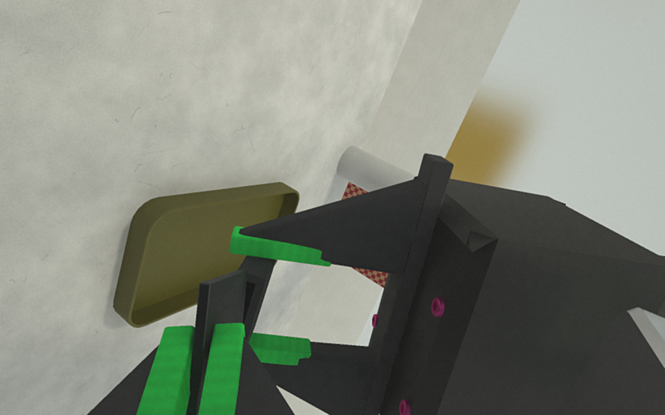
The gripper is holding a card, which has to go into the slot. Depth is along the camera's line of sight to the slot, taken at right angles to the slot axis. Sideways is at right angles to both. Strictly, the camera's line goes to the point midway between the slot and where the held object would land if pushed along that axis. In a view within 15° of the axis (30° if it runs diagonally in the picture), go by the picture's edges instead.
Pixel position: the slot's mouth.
(237, 321)
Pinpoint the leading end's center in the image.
(239, 317)
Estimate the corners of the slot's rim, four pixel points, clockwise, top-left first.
(243, 280), (255, 284), (232, 360), (220, 357)
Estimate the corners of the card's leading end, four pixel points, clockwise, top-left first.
(239, 269), (248, 270), (238, 365), (230, 364)
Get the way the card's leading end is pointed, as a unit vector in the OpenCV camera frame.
[0.01, 0.07, 1.00]
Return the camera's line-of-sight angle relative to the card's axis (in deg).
16°
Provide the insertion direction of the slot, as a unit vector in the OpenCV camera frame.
[0.05, -0.29, 0.96]
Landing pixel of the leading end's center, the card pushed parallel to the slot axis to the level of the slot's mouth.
(245, 305)
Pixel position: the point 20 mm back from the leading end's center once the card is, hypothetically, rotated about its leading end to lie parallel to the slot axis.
(214, 368)
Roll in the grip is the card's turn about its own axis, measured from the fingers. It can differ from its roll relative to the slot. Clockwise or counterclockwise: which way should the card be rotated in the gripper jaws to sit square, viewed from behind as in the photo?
Counterclockwise
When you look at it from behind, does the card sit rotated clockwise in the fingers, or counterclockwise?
clockwise
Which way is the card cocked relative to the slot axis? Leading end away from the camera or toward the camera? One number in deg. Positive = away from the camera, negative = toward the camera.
19
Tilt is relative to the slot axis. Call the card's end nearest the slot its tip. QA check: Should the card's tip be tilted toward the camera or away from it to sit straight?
The tip should be tilted 19° toward the camera.
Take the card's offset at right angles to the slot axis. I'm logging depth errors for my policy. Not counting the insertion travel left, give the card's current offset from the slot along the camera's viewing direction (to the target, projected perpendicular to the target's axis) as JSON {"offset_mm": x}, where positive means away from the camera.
{"offset_mm": -6}
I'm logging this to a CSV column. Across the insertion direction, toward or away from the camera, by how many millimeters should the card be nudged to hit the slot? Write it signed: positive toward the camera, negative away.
-6
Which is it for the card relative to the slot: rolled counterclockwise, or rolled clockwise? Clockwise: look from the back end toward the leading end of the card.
Counterclockwise
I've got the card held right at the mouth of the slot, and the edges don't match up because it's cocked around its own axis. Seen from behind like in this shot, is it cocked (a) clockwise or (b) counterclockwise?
b
